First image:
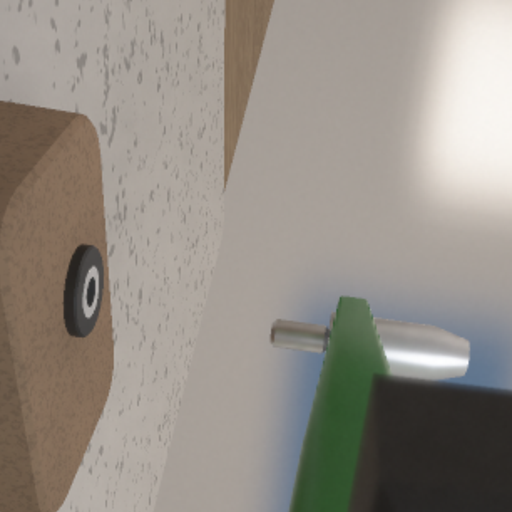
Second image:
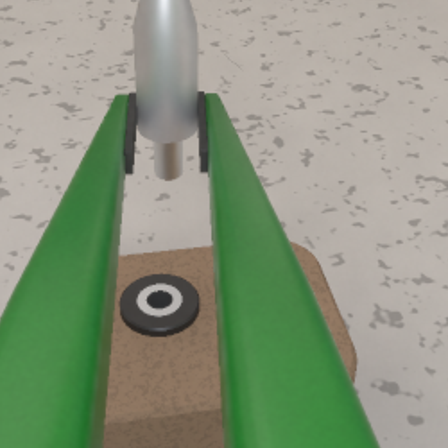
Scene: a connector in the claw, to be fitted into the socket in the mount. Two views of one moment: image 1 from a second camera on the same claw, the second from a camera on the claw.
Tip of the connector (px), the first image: (271, 332)
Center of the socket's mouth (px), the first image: (90, 292)
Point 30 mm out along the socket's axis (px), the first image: (252, 313)
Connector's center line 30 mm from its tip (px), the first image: (423, 352)
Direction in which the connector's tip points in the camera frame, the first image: [-0.98, -0.13, -0.13]
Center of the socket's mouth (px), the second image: (159, 299)
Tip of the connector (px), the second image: (168, 175)
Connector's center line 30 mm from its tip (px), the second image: (165, 33)
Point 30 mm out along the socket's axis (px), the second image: (155, 187)
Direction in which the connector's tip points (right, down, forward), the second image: [-0.02, 0.84, 0.54]
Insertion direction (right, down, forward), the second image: [-0.02, 0.84, 0.54]
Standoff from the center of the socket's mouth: 34 mm
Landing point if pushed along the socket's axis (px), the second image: (172, 304)
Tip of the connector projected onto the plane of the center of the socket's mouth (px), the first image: (89, 308)
